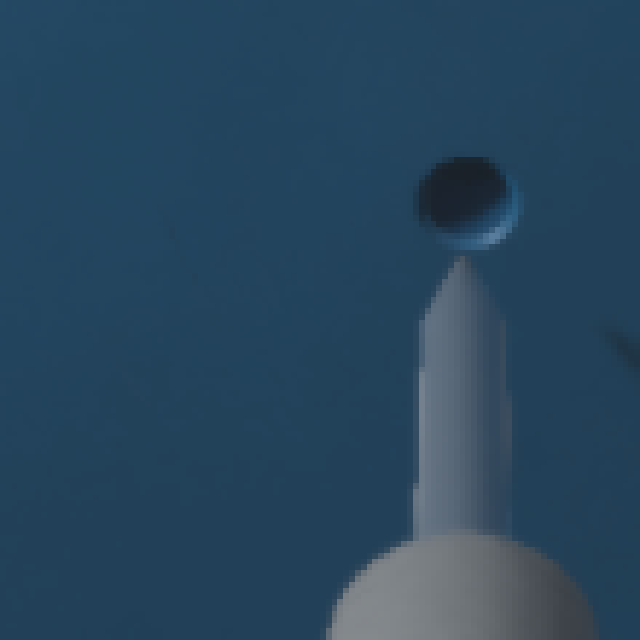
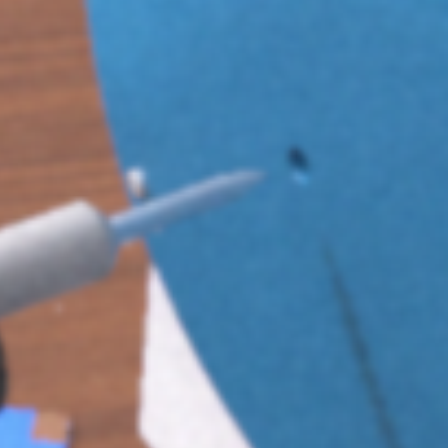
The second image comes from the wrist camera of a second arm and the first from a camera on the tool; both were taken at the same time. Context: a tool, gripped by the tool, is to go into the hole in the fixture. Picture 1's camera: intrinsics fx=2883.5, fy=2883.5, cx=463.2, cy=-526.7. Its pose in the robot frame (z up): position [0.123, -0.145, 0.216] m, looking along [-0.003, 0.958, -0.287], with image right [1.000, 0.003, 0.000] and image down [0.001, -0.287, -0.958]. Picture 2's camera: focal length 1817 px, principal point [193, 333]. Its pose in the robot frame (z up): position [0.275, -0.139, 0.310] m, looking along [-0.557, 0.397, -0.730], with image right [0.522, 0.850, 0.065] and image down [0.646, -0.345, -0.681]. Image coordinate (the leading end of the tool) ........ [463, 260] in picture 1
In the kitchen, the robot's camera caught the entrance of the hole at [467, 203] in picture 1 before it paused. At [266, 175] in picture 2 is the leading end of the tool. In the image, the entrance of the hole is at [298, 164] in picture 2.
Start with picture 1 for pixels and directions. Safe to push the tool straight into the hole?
Yes. It's lined up and straight, so slide it straight in.
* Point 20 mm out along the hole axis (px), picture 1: [467, 440]
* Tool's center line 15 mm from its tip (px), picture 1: [463, 445]
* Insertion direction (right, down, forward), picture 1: [0.00, -0.29, 0.96]
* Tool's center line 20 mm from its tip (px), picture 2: [145, 220]
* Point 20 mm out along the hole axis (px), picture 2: [179, 208]
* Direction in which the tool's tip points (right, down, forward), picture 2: [0.85, -0.35, 0.40]
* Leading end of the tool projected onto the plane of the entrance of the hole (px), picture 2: [297, 163]
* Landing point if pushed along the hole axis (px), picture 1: [464, 203]

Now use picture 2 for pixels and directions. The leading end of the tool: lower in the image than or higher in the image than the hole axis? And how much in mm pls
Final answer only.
Higher, 0.1 mm
